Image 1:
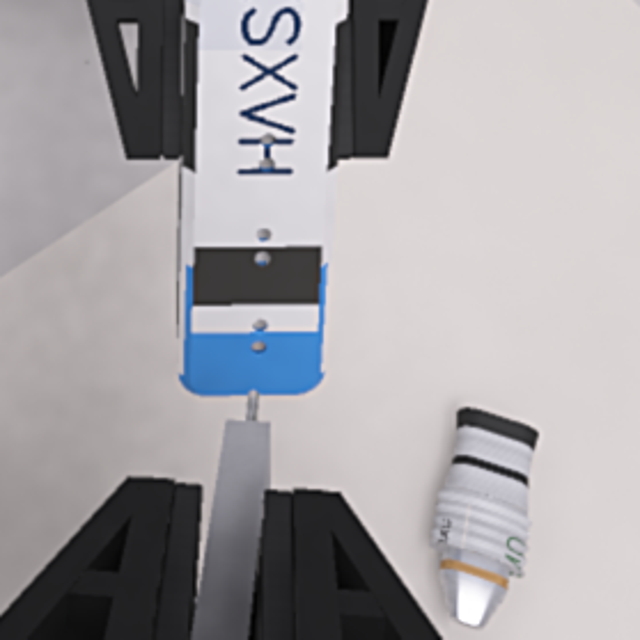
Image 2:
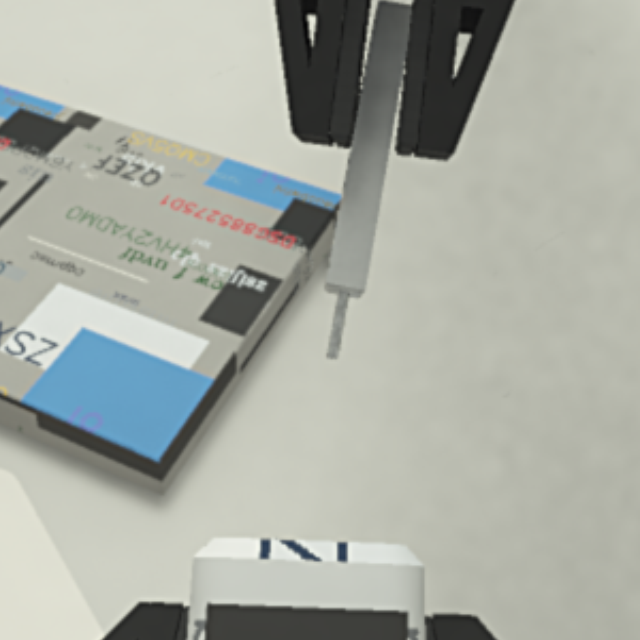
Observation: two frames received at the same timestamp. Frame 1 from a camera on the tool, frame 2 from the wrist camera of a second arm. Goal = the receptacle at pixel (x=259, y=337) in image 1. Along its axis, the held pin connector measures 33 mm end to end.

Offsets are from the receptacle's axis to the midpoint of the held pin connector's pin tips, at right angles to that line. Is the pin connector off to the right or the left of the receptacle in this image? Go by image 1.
The left
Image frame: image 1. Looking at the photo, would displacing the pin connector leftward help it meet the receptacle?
No
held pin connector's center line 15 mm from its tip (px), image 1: (238, 532)
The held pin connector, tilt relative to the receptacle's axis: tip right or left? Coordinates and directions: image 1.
right
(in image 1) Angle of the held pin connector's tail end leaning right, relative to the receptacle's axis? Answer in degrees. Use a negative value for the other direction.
-8
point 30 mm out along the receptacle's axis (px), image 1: (289, 601)
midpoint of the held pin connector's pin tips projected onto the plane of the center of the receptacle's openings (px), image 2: (326, 560)
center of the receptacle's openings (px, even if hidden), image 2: (303, 562)
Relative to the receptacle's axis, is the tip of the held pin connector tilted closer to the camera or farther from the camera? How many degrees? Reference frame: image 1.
9 degrees farther
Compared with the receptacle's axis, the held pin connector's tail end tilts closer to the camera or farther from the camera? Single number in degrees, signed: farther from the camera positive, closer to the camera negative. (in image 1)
-9
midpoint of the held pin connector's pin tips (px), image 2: (332, 358)
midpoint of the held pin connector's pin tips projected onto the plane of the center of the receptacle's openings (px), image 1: (241, 285)
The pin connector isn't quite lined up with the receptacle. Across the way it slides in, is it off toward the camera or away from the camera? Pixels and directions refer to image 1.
toward
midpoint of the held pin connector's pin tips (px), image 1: (254, 409)
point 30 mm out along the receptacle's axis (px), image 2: (315, 230)
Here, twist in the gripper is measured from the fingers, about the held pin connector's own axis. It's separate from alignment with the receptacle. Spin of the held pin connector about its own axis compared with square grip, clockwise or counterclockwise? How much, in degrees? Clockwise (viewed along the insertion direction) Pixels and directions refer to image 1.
3 degrees counterclockwise
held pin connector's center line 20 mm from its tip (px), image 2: (370, 143)
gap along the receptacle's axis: 16.6 mm
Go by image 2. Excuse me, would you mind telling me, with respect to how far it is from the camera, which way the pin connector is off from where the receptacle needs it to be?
Too near the camera
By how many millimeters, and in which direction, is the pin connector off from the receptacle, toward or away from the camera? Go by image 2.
6.0 mm toward the camera
